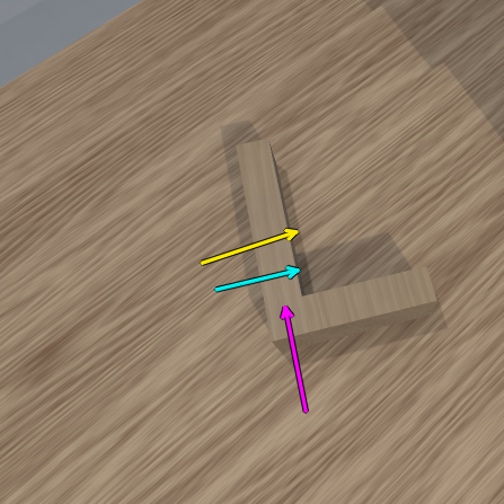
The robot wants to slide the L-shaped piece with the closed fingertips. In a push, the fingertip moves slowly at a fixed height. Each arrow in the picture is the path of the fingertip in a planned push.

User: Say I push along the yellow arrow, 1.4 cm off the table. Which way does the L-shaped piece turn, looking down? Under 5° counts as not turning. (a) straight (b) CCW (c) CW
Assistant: c

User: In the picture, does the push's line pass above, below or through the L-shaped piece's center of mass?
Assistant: Above it

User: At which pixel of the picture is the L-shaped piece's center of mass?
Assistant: [306, 263]

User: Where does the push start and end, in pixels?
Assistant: From [202, 262] to [296, 231]
